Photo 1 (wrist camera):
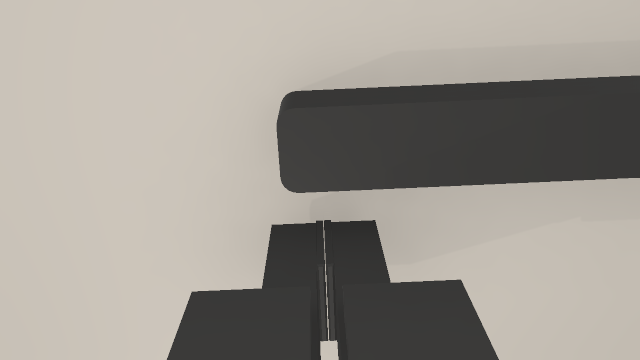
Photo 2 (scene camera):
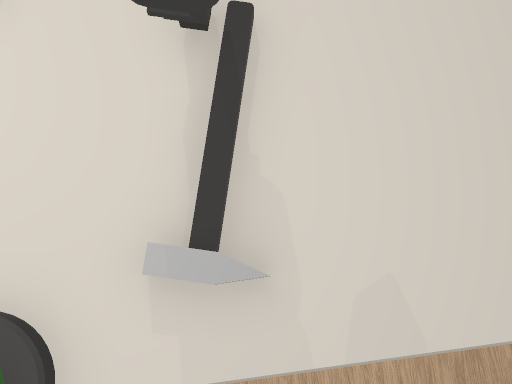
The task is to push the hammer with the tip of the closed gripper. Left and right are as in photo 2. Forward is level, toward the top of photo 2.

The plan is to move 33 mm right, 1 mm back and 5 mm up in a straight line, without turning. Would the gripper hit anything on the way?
Yes.
